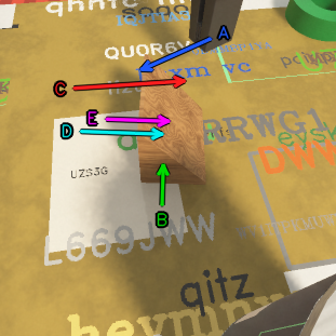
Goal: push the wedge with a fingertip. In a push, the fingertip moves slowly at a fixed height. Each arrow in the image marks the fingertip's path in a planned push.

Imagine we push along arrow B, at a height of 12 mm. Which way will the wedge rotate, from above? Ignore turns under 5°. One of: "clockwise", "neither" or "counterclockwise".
neither
